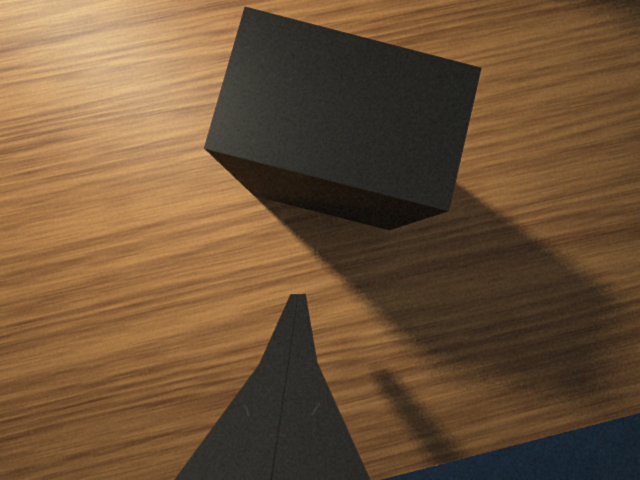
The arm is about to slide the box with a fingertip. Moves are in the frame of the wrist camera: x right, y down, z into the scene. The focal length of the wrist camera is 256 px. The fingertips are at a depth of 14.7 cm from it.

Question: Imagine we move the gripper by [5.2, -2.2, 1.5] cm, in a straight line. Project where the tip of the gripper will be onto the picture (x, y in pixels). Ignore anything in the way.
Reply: [383, 258]

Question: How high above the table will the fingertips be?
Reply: 2.7 cm

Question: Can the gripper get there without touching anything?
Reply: Yes.

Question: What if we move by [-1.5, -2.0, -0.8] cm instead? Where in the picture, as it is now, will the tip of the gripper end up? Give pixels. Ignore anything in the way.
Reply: [269, 266]

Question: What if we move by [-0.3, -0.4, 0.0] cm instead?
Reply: [293, 292]
